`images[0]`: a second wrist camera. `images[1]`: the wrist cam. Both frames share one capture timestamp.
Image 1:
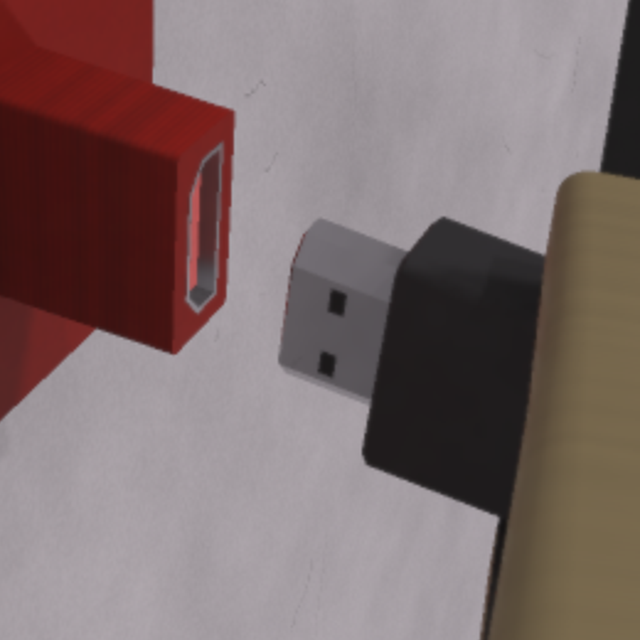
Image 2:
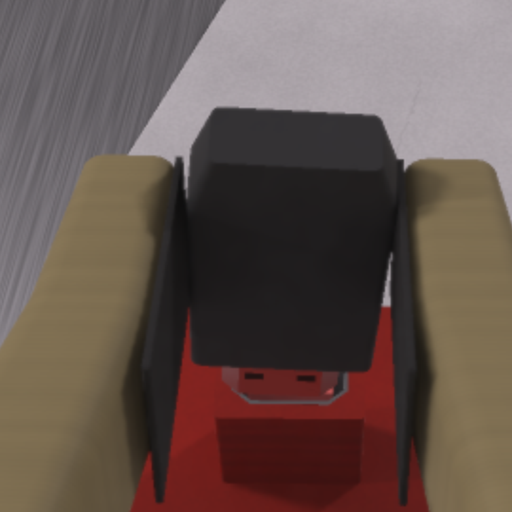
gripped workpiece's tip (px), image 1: x=295, y=301
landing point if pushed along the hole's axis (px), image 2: x=281, y=426
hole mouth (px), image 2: x=289, y=385
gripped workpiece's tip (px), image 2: x=279, y=380
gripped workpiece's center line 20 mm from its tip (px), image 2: x=286, y=283
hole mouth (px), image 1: x=203, y=234
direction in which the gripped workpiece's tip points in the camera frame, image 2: [-0.07, 0.56, 0.82]
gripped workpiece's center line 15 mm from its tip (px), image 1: x=466, y=367
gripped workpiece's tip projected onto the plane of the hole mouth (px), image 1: x=168, y=258
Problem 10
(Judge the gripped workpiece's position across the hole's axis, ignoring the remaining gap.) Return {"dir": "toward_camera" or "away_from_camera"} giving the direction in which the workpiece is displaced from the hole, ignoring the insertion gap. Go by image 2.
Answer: {"dir": "toward_camera"}
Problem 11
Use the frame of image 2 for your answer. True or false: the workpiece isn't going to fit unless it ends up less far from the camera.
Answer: False
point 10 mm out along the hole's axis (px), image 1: x=312, y=271
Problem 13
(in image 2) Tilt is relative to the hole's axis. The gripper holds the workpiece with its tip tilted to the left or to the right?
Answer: The tip is tilted to the left.
